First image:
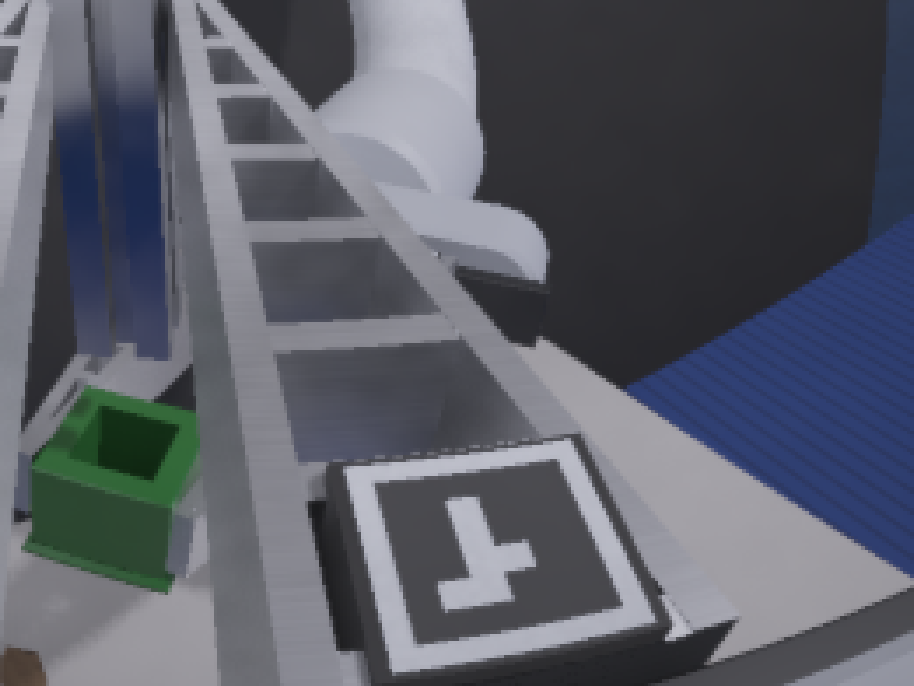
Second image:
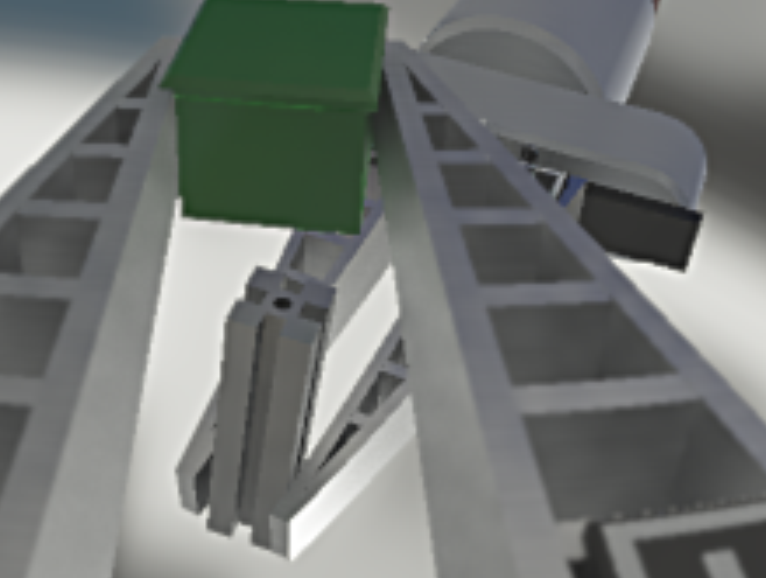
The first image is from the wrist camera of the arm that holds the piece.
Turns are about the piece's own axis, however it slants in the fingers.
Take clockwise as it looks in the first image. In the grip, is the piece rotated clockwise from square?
yes
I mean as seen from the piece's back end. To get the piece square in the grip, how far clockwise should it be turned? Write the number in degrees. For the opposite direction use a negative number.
-11
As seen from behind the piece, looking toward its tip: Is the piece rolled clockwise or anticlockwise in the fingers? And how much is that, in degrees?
clockwise, 11 deg
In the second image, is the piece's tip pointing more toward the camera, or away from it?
toward
